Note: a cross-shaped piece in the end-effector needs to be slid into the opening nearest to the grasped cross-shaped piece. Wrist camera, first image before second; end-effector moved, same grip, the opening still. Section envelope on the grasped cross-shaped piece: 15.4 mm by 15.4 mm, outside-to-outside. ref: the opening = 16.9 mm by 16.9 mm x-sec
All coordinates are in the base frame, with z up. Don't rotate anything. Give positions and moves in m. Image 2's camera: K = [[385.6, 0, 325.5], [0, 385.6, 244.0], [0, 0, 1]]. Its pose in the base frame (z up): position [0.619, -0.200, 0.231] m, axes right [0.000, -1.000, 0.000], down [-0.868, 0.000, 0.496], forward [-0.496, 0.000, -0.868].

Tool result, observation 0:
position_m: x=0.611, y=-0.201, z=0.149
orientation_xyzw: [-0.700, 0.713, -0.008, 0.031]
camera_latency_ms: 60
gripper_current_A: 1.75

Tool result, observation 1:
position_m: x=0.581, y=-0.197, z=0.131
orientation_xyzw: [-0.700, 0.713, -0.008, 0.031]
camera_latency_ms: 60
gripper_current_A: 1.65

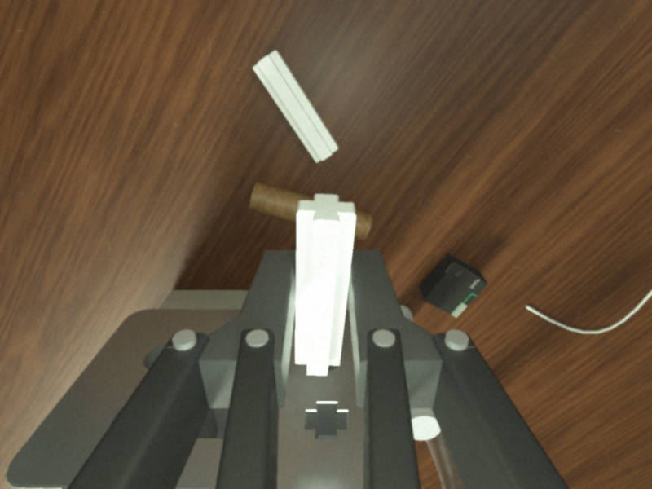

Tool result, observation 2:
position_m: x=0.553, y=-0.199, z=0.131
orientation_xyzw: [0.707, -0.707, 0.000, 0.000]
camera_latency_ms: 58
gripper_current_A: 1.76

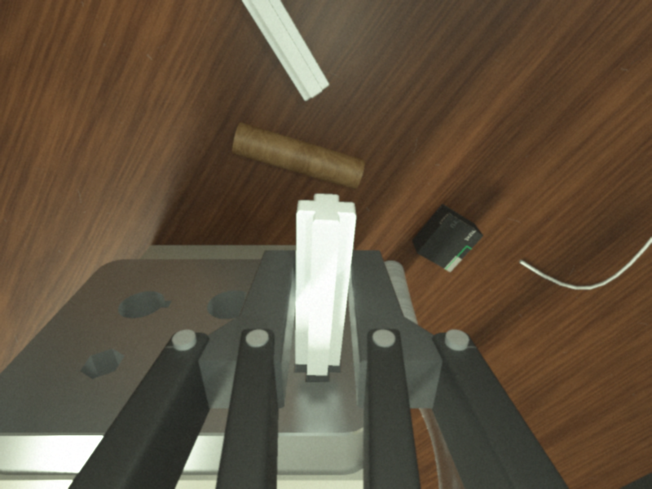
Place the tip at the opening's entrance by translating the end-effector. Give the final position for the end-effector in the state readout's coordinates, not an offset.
x=0.546, y=-0.199, z=0.127
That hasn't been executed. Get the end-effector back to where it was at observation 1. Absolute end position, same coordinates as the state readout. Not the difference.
x=0.581, y=-0.197, z=0.131
